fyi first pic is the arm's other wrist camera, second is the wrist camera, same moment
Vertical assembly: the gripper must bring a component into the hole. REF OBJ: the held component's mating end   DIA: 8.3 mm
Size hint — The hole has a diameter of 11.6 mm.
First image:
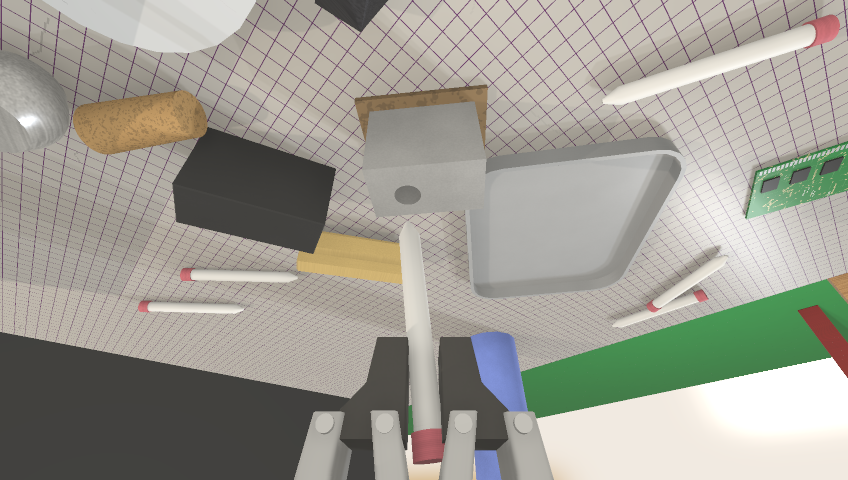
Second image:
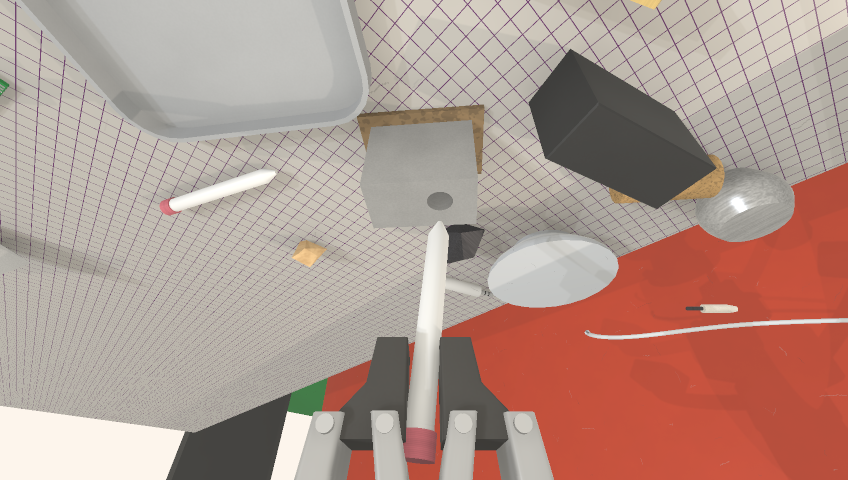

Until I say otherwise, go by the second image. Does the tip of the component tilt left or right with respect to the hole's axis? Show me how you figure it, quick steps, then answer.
Tip at (439, 222)
50 mm back along its center line: (428, 336)
If it were straight, that would be at (440, 338)
The difference has a component of 12.2 px left
At about 3.07 px/mm, that's 12.2 / 3.07 = 4.0 mm
Its back end leans asin(4.0 / 50) = 5° that way, so its tip points right
=> Right
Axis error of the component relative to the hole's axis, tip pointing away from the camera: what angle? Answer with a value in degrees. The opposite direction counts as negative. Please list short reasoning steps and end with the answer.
If it were straight, the component would be seen about 49° from end-on
It's seen about 49° from end-on
Its back end leans 49 - 49 = 0°
=> 0
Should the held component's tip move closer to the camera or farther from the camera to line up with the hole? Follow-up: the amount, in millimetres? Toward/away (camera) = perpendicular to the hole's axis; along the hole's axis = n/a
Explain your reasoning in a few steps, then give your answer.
The second image: tip at (439, 222), hole at (439, 201)
The first image: tip at (408, 222), hole at (407, 195)
Let g be the gap along the axis, d the offset away from the second image's camera, and s the offset to the right in the second image
s ≈ -0.1 mm
In the second image it looks 8.7 mm out along the axis: 0.71 g + 0.7 d = 8.7
In the first image it looks 11.1 mm out along the axis: 0.7 g - 0.71 d + 0.06 s = 11.1
Solving: g = 14.0 mm, d = -1.8 mm
=> 1.8 mm farther
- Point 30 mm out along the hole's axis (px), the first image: (407, 251)
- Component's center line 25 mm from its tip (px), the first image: (413, 273)
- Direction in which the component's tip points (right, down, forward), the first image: [-0.10, -0.79, 0.61]
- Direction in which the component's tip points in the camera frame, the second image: [0.10, -0.78, 0.62]
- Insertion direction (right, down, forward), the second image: [0.02, -0.78, 0.62]
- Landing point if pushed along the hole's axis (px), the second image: (439, 198)
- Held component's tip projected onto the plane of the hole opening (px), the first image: (408, 198)
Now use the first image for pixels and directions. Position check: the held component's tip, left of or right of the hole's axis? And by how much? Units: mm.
0.2 mm right
